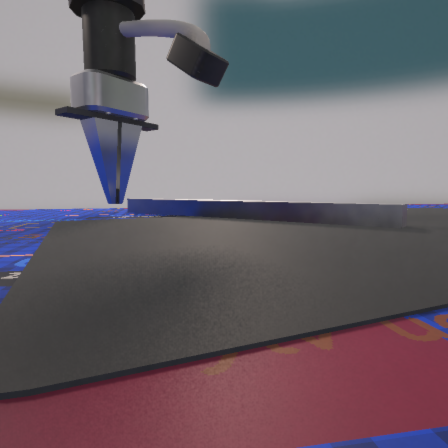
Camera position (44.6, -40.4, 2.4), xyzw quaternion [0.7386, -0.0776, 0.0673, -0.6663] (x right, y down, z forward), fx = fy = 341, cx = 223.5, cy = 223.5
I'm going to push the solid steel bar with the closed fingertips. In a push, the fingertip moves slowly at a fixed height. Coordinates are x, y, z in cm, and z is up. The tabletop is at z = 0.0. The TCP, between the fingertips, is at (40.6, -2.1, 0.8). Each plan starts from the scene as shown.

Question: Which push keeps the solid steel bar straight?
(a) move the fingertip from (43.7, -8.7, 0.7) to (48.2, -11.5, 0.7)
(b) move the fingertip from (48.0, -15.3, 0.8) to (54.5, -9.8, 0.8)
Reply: (a)
